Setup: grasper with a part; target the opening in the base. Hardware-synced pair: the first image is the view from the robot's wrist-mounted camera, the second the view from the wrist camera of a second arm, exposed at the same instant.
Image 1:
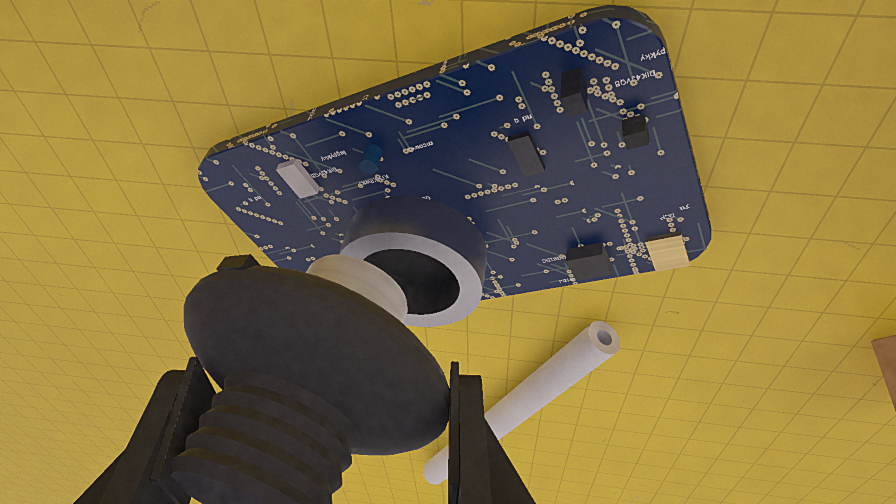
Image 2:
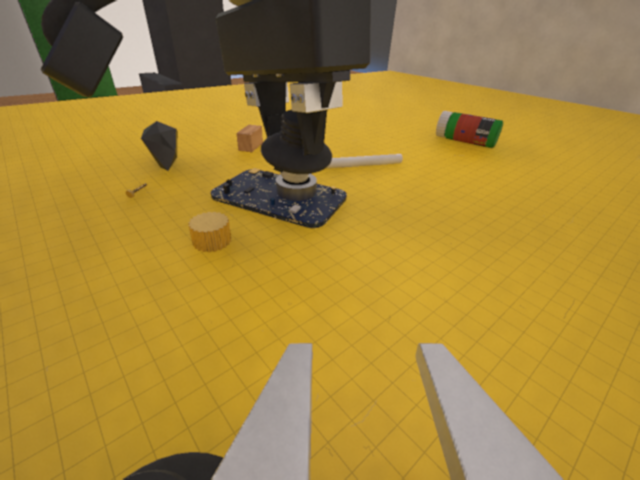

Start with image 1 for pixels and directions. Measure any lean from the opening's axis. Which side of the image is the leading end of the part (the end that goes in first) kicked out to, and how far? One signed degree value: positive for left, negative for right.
-9.6°
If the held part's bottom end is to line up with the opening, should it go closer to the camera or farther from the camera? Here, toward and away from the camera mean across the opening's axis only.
Farther
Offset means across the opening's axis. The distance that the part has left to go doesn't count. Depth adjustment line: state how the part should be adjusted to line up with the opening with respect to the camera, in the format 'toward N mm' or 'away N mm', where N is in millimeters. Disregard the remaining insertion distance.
away 6 mm
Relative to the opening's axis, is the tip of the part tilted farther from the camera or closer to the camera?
Closer
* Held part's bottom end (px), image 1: [359, 289]
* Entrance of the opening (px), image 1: [408, 283]
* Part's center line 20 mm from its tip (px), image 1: [319, 363]
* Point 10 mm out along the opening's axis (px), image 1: [399, 317]
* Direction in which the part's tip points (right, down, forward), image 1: [0.32, -0.72, 0.62]
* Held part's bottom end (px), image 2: [294, 174]
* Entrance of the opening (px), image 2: [296, 179]
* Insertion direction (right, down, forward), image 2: [-0.04, 0.82, 0.57]
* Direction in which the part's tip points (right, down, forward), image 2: [-0.15, 0.73, 0.67]
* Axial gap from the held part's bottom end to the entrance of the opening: 10 mm
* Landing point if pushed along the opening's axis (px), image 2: [294, 185]
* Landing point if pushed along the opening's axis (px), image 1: [369, 257]
